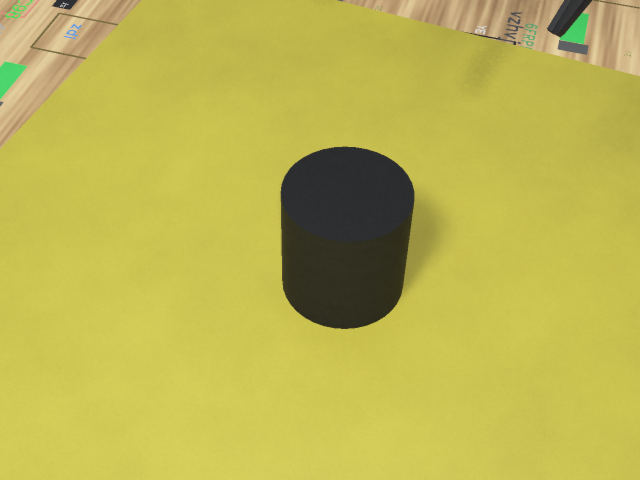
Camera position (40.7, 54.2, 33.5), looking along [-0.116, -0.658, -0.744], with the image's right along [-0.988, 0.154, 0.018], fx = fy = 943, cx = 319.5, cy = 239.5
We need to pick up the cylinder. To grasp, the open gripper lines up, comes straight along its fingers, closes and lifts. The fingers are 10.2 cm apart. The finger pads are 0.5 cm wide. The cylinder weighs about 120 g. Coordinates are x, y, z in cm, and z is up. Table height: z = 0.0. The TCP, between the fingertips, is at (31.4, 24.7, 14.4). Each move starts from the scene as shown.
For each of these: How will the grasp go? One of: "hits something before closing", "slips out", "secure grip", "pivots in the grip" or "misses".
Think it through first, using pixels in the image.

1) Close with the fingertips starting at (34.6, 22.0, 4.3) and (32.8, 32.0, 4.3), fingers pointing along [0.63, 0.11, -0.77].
Open fingertips: (330, 134) and (417, 298)
Their height above the table: 4.3 cm
Way in: clear.
The fingers overlap it by 2.1 cm from their tips.
Width at the pads: 5.1 cm
Once gripped, the pads press on it about 20° from head-on.
Weight: about 120 g
Center of mass: (345, 238)
The pads can hold that.
Answer: secure grip

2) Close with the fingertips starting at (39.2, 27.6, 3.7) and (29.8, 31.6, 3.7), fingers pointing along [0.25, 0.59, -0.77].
Open fingertips: (245, 243) and (485, 292)
Their height above the table: 3.7 cm
Way in: clear.
The fingers overlap it by 2.9 cm from their tips.
Width at the pads: 5.3 cm
Once gripped, the pads press on it about 15° from head-on.
Weight: about 120 g
Center of mass: (345, 238)
The pads can hold that.
Answer: secure grip

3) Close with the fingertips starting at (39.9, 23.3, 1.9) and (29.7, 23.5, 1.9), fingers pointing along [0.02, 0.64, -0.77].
Open fingertips: (222, 201) and (436, 184)
Their height above the table: 1.9 cm
Way in: clear.
Between the pads: nothing. They close 1.1 cm to the side of it.
Answer: misses
